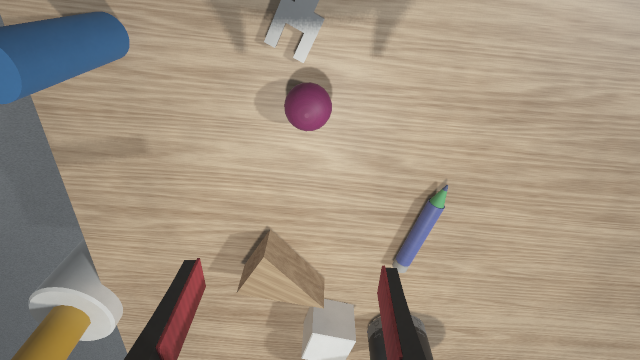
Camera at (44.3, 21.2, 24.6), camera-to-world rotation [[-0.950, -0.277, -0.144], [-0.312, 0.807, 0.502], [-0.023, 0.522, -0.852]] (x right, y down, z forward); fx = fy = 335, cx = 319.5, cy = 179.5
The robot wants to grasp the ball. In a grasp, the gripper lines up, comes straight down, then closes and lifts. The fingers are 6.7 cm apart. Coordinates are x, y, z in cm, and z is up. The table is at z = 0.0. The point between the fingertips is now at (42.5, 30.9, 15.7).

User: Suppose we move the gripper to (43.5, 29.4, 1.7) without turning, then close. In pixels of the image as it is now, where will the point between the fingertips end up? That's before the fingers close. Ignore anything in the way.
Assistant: (301, 108)

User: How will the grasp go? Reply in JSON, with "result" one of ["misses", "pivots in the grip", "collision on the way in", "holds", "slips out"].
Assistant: {"result": "holds"}
